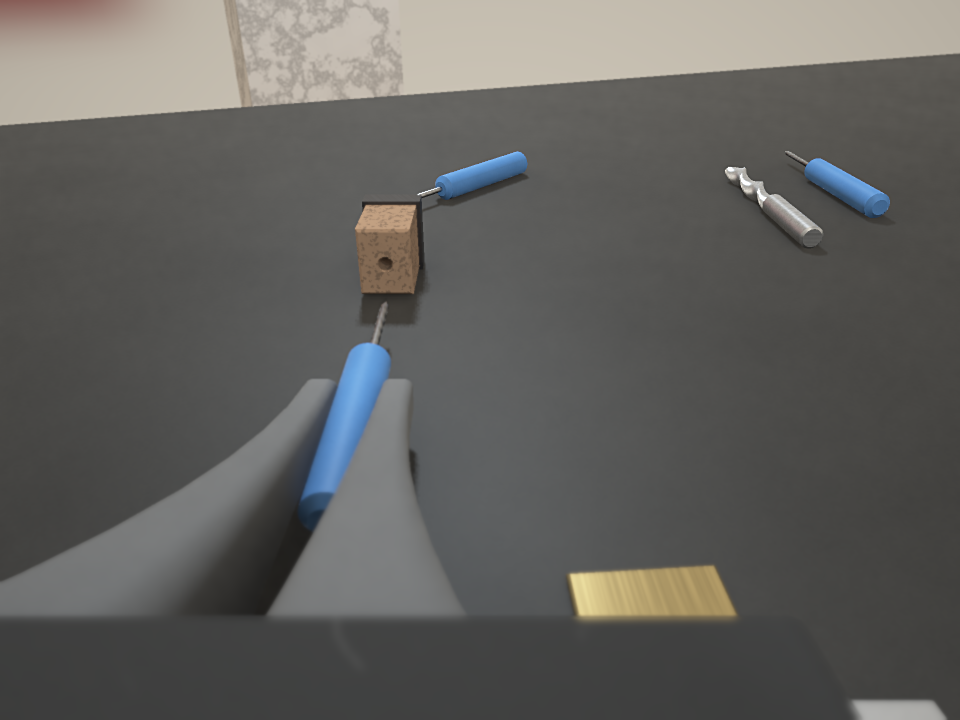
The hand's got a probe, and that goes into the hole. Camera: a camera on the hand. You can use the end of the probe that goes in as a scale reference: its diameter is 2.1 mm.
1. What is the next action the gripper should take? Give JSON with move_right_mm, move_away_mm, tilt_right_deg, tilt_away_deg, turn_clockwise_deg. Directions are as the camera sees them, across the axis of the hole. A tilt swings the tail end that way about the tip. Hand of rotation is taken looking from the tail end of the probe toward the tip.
{"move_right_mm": -3.1, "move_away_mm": -0.5, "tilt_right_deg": 0, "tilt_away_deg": 0, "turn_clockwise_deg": 0}
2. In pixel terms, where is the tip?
(385, 302)
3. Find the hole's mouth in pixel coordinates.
(385, 264)
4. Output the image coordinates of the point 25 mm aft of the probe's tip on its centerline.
(373, 348)
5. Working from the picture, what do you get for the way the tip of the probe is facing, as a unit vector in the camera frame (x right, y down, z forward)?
[0.00, -0.51, 0.86]
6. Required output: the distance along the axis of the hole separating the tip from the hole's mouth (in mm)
22.2
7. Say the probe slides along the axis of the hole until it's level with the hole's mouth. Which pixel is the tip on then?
(395, 269)
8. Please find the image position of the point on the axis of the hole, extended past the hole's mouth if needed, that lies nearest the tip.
(375, 297)
